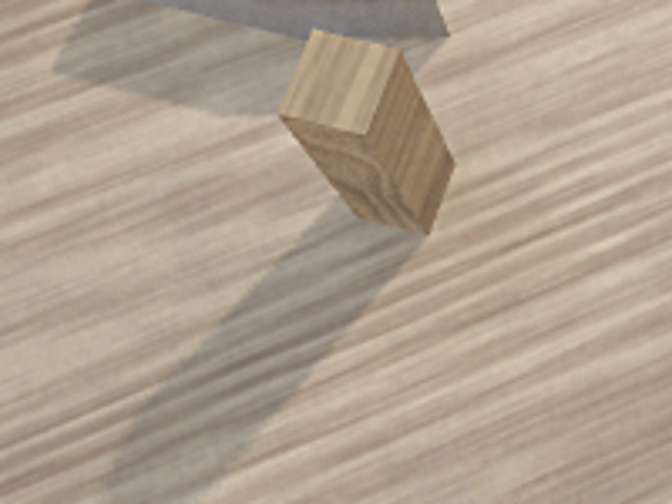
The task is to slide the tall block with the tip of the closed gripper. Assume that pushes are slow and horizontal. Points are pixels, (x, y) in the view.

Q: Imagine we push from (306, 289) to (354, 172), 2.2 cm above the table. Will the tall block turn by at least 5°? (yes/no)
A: yes
